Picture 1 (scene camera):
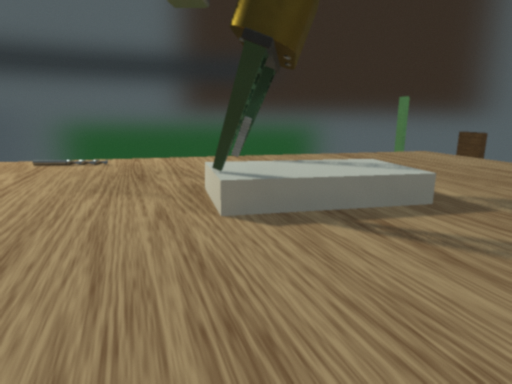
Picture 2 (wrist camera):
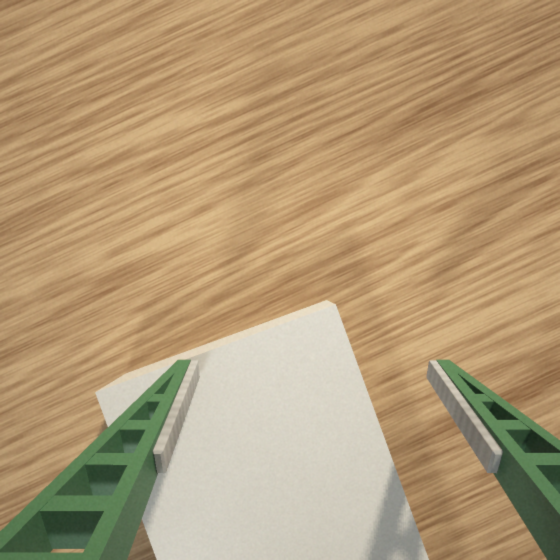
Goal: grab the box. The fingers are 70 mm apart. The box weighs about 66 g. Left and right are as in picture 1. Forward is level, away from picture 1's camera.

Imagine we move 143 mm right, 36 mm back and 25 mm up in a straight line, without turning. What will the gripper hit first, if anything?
Nothing
